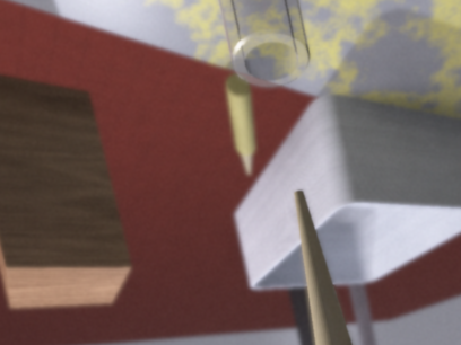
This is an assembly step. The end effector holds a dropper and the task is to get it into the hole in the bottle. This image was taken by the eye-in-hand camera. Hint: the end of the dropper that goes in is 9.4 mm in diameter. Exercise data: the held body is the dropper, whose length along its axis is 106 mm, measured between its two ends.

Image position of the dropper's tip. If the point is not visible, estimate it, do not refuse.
(298, 191)
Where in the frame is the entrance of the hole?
(271, 62)
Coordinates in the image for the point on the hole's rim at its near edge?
(267, 42)
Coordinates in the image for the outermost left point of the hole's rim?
(245, 66)
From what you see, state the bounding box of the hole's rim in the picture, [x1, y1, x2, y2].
[244, 42, 298, 80]
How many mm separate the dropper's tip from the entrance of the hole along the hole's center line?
25.2 mm
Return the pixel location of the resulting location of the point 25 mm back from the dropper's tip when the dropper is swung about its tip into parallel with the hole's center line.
(326, 323)
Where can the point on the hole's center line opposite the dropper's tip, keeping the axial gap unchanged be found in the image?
(300, 197)
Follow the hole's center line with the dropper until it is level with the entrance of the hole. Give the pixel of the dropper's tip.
(269, 52)
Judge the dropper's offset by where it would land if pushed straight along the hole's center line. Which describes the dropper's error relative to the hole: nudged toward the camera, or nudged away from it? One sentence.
It's nudged toward the camera.
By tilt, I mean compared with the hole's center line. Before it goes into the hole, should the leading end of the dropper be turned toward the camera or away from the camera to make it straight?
away
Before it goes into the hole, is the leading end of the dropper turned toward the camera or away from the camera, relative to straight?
toward
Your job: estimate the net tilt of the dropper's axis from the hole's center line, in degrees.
7°
